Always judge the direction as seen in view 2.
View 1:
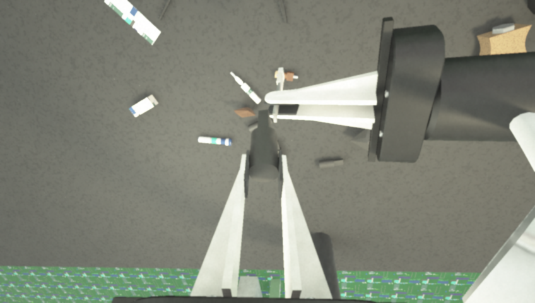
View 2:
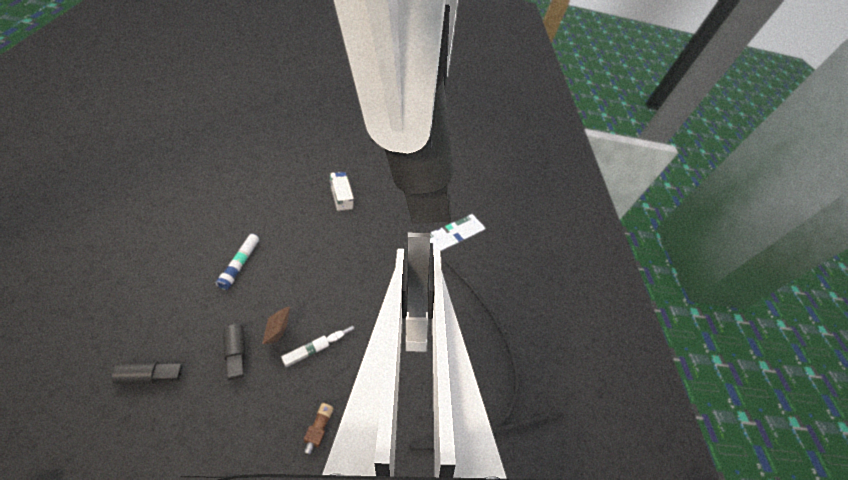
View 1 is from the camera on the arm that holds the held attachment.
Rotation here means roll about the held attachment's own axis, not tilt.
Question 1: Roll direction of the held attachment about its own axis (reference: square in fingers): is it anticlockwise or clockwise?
anticlockwise

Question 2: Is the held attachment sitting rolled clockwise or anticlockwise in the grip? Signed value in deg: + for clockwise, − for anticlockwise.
-10
